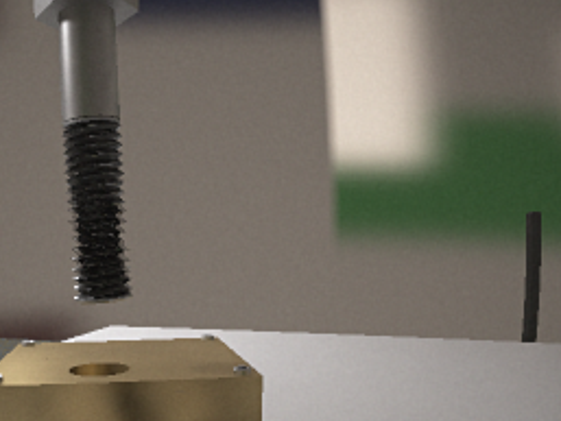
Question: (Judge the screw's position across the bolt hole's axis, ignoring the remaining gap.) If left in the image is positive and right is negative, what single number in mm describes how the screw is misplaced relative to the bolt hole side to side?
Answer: -2.5 mm

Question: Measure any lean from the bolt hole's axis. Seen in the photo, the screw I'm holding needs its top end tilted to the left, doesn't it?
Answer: No

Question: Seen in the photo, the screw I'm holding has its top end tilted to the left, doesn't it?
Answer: Yes

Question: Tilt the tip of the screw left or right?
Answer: Left
